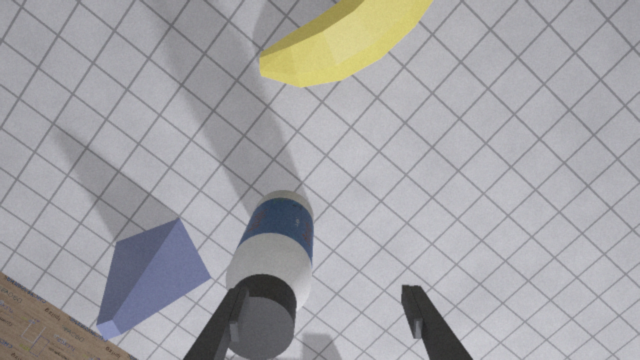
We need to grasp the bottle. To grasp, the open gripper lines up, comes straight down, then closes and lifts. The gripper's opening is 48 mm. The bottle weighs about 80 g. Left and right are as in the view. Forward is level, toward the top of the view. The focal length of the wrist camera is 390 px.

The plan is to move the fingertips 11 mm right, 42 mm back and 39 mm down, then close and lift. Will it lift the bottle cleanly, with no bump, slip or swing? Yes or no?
No

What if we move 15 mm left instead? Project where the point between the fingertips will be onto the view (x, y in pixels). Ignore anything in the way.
(278, 293)

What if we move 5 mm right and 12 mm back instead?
(341, 325)

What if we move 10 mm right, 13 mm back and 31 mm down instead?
(349, 279)

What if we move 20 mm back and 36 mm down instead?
(324, 286)
